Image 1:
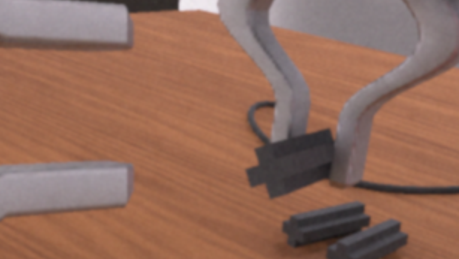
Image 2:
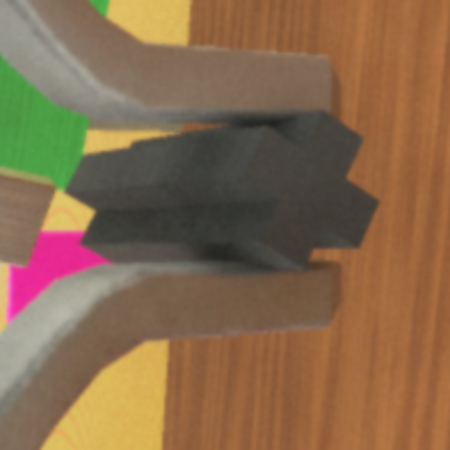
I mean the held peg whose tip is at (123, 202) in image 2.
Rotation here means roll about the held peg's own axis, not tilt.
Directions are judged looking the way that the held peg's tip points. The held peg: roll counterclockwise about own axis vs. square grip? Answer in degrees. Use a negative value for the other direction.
-29
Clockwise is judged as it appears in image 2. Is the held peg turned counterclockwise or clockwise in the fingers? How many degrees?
Clockwise, 29°
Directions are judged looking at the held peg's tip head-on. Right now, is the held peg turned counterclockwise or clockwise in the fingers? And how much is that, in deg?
Counterclockwise, 29°
